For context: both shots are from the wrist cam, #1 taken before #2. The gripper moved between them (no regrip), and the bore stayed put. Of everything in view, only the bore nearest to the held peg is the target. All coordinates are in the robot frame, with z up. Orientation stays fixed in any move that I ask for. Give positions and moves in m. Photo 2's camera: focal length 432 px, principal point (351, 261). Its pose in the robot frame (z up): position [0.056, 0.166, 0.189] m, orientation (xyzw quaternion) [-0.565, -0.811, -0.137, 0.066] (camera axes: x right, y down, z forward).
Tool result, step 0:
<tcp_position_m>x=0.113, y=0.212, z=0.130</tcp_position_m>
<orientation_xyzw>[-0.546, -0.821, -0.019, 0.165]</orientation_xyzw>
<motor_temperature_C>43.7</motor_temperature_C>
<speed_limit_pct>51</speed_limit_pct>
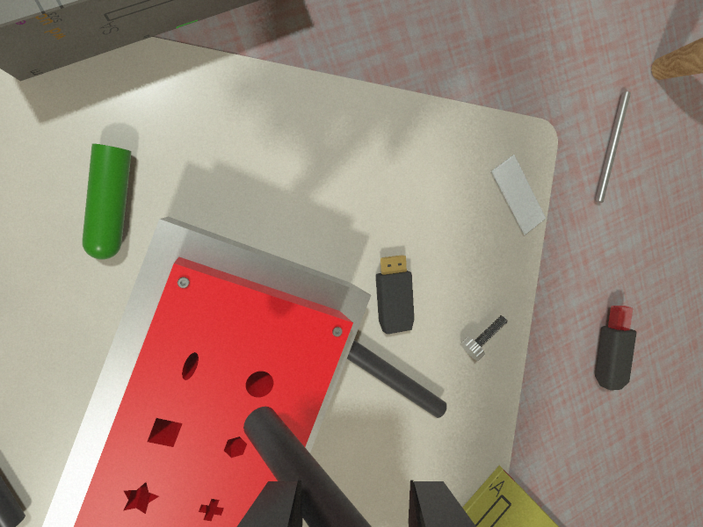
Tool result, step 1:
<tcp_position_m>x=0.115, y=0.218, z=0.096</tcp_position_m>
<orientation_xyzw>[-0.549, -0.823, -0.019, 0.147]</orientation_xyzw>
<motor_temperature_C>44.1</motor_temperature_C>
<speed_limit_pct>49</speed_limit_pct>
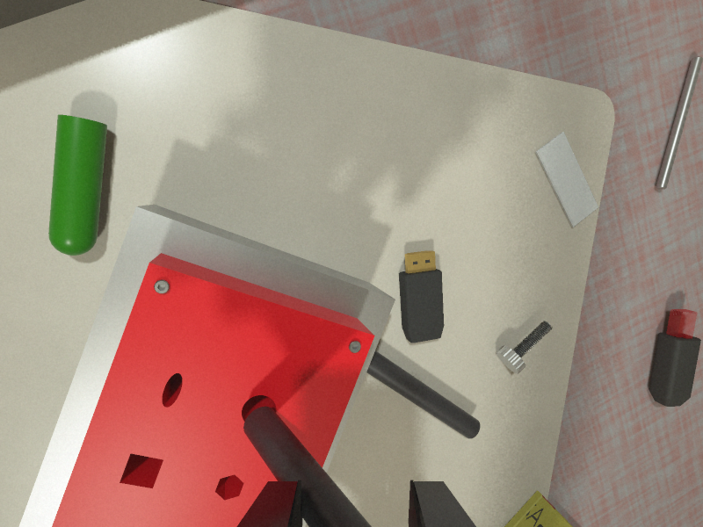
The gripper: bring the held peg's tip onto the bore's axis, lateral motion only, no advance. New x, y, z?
x=0.114, y=0.218, z=0.096
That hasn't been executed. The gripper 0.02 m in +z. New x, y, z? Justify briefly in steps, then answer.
Now at x=0.115, y=0.218, z=0.096
Move by x=0.000, y=0.000, z=0.020
x: 0.115 + 0.000 = 0.115
y: 0.218 + 0.000 = 0.218
z: 0.096 + 0.020 = 0.116
Final answer: x=0.115, y=0.218, z=0.116
